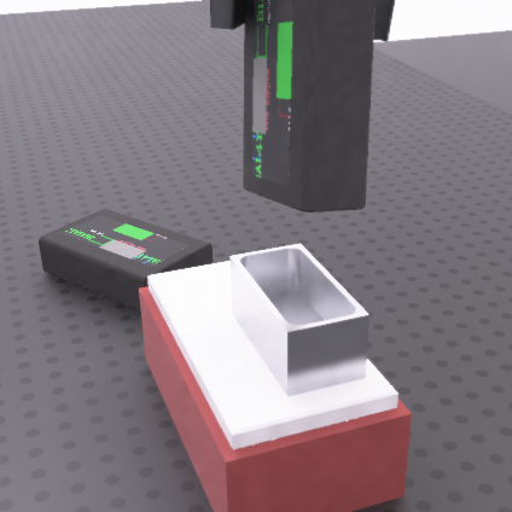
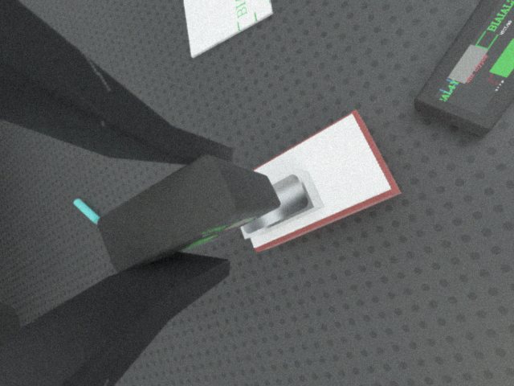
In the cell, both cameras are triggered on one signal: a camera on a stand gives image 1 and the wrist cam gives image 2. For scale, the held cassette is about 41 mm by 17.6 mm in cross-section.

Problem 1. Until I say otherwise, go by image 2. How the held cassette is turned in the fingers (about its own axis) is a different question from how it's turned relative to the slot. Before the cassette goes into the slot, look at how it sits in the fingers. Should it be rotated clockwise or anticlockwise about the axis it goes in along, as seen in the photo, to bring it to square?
It should be rotated clockwise.

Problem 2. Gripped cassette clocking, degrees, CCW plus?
+30°

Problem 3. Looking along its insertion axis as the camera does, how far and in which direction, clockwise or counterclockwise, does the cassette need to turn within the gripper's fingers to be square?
It needs to turn 30° clockwise in the fingers.

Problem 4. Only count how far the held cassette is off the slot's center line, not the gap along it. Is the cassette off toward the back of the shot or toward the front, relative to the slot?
Toward the back

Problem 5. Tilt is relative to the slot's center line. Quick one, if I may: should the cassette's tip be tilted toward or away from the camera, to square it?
Toward

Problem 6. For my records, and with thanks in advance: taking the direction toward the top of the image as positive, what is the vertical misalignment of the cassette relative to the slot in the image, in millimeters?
-1 mm

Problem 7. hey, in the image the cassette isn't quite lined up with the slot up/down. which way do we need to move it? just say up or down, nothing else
up

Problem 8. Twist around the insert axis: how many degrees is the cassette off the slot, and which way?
2°, counterclockwise
